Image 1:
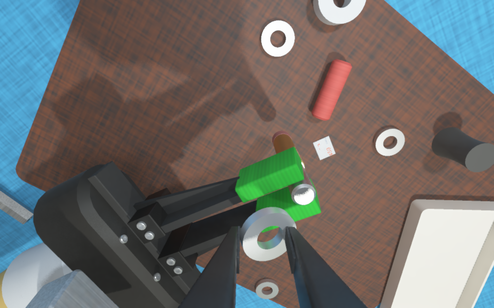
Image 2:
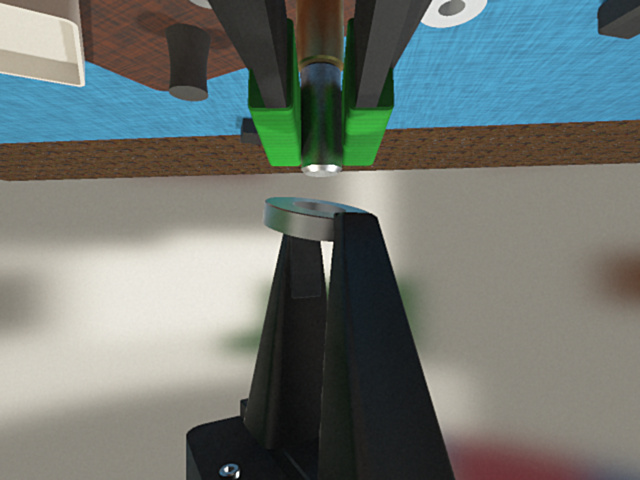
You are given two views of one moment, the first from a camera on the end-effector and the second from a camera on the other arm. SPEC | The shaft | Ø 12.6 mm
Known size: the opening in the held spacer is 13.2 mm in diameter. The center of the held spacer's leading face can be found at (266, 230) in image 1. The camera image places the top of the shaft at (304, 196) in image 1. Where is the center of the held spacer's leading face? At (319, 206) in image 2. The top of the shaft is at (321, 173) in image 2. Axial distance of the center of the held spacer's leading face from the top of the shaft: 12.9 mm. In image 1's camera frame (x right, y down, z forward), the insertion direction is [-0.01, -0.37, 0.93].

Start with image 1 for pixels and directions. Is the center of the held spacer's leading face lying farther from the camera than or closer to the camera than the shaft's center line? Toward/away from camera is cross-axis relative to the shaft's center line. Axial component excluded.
farther
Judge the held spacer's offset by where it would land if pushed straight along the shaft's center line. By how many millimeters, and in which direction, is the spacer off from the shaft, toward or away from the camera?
5.9 mm away from the camera
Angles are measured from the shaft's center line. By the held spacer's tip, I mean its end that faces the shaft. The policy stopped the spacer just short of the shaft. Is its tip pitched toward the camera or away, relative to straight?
Its tip is pitched toward the camera.
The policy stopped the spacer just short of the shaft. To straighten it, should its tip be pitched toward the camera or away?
Its tip should be pitched away from the camera.
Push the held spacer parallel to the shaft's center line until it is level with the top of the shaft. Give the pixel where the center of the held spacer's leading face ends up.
(264, 215)
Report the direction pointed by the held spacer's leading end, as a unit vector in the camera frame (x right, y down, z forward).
[-0.31, -0.37, 0.88]
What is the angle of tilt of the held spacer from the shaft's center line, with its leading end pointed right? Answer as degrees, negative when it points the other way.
-17
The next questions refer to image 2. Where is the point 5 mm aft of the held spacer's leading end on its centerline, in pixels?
(316, 226)
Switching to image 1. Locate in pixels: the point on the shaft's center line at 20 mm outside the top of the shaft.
(313, 219)
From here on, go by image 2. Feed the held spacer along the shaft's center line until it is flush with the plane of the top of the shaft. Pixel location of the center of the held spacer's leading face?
(319, 154)
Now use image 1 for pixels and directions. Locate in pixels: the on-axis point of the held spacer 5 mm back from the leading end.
(270, 237)
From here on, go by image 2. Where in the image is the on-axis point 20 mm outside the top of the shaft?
(322, 238)
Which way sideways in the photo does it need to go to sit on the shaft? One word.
right
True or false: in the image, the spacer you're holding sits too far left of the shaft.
True
